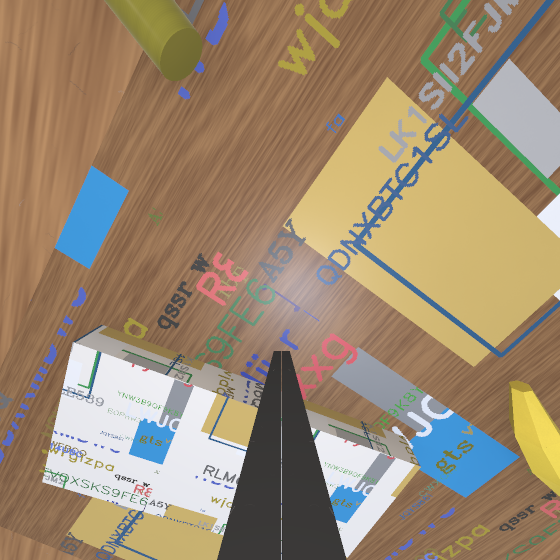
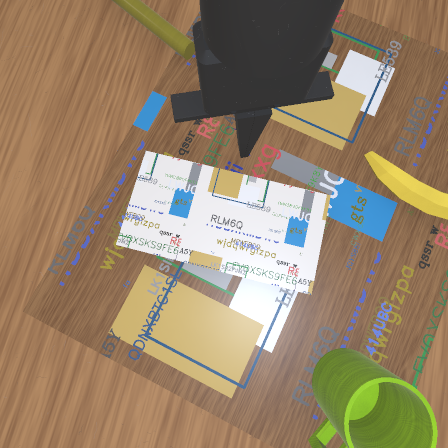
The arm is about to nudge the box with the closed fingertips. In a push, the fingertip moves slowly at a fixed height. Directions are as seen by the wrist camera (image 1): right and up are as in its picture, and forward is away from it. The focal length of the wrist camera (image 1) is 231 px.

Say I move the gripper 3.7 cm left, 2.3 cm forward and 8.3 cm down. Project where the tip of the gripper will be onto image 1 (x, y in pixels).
(225, 477)

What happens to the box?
It slides along with almost no turn.
